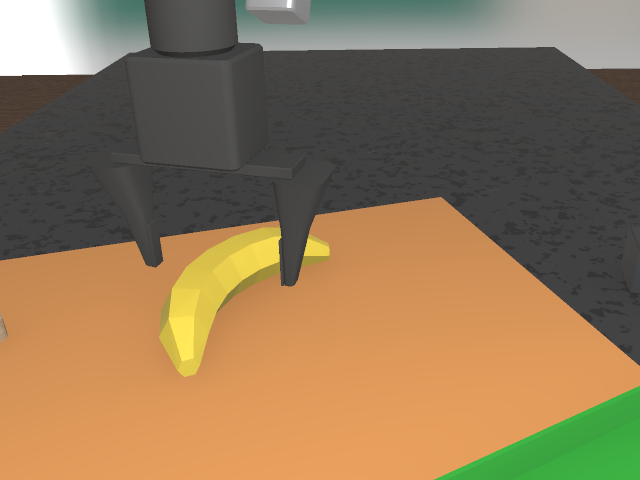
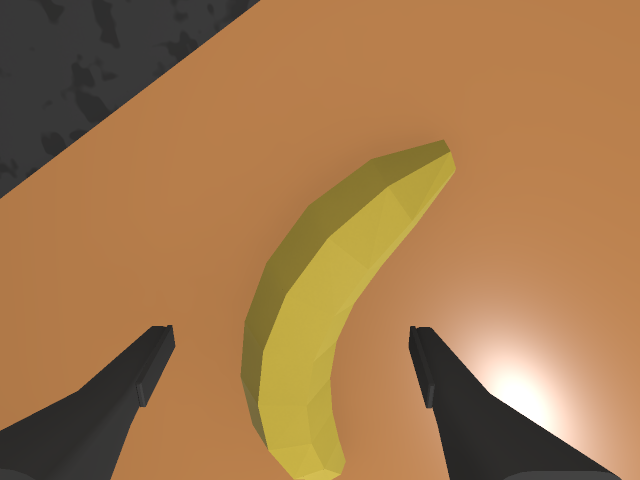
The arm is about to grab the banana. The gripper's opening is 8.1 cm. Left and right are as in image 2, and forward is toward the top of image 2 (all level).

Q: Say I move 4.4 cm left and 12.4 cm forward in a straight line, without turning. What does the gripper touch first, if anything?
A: The banana
